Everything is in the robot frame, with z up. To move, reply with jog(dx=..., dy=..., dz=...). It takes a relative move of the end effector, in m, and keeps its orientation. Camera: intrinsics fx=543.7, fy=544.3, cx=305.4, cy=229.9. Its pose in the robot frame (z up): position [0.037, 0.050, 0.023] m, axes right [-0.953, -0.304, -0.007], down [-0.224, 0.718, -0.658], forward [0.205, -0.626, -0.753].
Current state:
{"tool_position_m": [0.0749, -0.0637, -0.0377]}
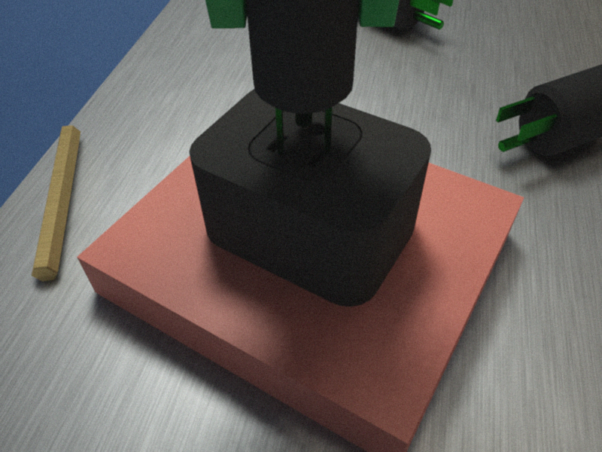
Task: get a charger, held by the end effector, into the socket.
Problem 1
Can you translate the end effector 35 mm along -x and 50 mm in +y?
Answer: jog(dx=-0.0350, dy=0.0500, dz=0.0000)
